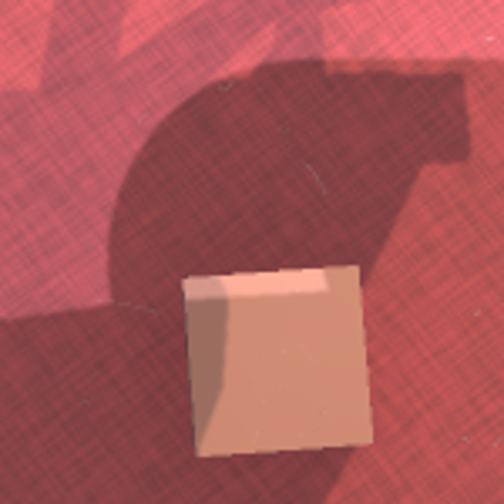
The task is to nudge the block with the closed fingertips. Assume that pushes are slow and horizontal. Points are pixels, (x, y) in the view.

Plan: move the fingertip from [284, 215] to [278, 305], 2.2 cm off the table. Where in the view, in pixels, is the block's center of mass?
[273, 364]

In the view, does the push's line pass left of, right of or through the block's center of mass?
Through it

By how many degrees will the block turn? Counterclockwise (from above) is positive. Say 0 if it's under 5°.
0
